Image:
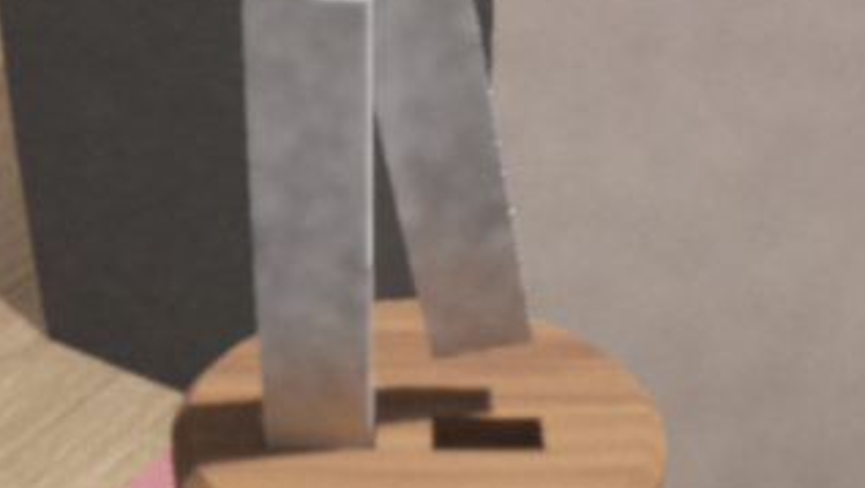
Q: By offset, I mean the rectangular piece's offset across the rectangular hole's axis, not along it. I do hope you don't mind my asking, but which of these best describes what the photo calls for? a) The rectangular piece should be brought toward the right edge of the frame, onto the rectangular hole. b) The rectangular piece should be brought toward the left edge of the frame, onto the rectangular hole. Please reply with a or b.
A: a
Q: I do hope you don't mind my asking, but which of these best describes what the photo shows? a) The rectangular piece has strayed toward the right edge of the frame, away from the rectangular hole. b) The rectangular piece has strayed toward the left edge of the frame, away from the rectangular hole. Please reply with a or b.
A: b
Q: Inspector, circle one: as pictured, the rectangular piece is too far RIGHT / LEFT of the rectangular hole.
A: Left
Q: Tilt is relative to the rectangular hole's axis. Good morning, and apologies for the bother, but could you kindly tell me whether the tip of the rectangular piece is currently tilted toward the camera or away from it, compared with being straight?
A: Away
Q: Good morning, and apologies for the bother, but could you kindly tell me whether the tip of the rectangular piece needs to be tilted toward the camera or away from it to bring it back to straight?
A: Toward
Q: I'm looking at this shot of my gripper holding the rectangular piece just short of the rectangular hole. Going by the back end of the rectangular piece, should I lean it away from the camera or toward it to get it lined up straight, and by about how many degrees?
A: Away from the camera, 2°
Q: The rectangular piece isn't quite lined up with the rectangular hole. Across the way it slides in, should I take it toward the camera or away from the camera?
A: toward
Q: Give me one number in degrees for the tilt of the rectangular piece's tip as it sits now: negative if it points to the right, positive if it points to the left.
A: -12°
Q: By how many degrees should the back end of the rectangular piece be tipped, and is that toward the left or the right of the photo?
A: 12°, toward the right.
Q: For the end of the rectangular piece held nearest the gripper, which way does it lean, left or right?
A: left
